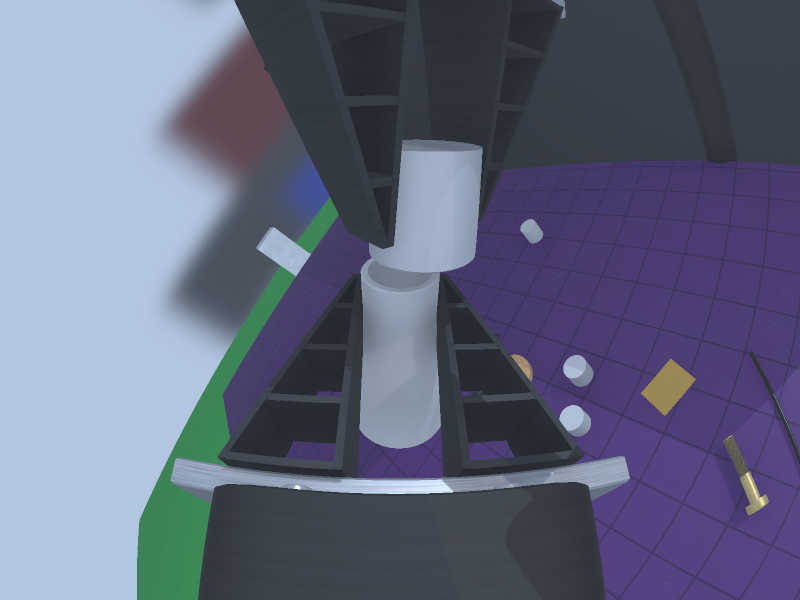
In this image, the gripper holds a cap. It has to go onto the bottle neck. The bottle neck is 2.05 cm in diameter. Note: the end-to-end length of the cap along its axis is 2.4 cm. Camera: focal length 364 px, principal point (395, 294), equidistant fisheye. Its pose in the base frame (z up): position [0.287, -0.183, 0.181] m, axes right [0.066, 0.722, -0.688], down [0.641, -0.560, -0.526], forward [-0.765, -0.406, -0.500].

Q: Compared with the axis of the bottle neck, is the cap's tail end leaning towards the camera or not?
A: No
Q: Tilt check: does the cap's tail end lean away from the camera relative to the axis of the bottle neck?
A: Yes
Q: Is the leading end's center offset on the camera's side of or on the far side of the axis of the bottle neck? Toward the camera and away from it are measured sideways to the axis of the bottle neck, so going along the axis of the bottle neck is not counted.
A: Camera's side
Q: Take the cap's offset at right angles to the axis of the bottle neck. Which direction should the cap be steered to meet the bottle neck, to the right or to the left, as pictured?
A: It should be steered to the left.
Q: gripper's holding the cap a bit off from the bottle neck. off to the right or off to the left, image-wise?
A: to the right
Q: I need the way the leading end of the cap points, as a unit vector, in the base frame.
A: [0.18, -0.68, -0.71]
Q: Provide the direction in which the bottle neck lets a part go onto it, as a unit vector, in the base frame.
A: [0.07, -0.69, -0.72]
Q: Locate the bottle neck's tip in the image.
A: (400, 269)
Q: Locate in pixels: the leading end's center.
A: (422, 250)
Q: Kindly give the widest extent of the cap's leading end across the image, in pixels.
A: 106
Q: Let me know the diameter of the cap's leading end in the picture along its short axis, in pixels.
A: 41
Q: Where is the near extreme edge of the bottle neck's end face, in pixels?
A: (398, 291)
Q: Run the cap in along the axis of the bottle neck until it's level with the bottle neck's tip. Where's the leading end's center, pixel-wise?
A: (420, 283)
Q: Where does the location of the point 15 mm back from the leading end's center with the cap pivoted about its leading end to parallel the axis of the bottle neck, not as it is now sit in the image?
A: (424, 189)
